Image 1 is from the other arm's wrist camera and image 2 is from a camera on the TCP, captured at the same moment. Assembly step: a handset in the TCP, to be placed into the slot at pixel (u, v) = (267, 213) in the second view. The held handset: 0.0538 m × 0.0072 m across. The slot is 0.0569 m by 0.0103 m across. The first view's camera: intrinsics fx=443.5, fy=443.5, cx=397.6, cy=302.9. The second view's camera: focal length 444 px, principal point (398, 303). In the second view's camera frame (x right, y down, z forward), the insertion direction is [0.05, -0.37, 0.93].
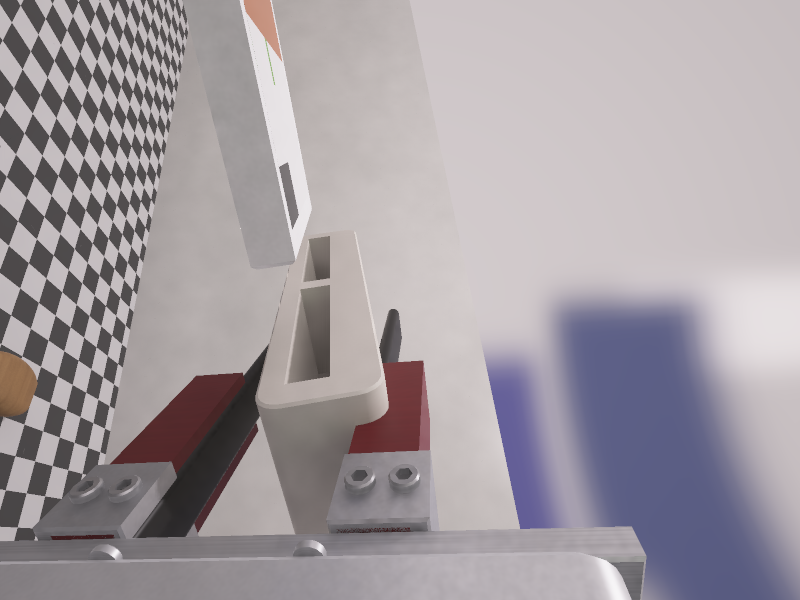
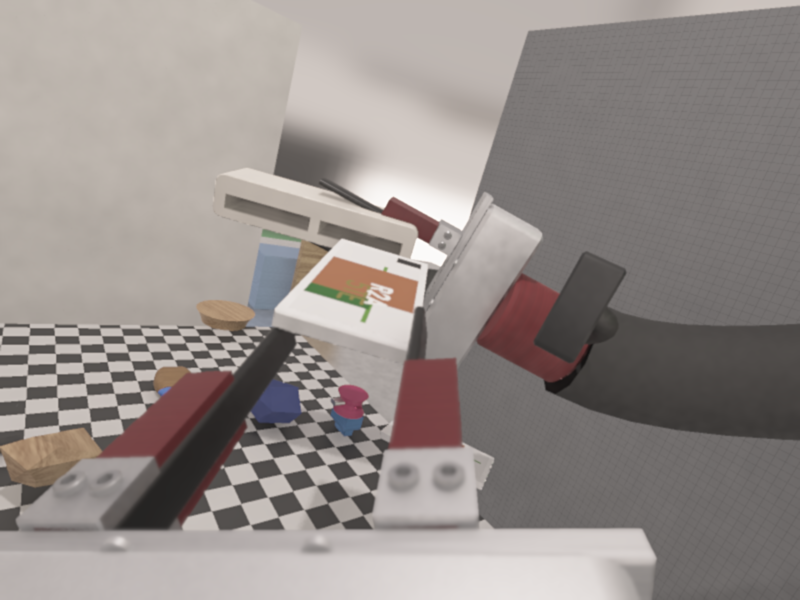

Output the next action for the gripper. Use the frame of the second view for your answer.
Swing the handset's back end 3 degrees right, pivoting on its tip. Shift the handset 79.0 mm left and 20.1 mm up in the image. Then guide it straight in.
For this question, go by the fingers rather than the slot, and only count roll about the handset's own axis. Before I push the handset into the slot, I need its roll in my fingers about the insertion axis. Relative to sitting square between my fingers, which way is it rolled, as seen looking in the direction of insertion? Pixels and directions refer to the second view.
Clockwise
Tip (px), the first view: (290, 233)
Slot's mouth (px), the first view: (317, 255)
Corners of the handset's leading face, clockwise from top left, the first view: (288, 215), (309, 212), (292, 264), (257, 269)
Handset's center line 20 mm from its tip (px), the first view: (268, 135)
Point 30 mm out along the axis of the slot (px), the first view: (303, 181)
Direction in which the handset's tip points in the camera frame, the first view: [0.12, 0.92, 0.37]
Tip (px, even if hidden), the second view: (383, 256)
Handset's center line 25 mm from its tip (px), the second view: (377, 268)
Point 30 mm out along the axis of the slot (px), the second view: (251, 222)
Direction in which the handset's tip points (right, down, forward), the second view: [0.10, -0.36, 0.93]
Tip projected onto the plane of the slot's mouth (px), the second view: (386, 244)
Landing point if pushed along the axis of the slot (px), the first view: (316, 355)
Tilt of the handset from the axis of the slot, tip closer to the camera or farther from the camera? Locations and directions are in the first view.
Closer
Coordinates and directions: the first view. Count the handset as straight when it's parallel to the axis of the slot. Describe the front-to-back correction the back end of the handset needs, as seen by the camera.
Leaning toward the camera
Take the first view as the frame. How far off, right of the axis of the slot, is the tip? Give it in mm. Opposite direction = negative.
-6.4
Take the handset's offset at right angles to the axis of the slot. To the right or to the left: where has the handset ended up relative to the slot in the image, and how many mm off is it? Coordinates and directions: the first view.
To the left, 6.4 mm
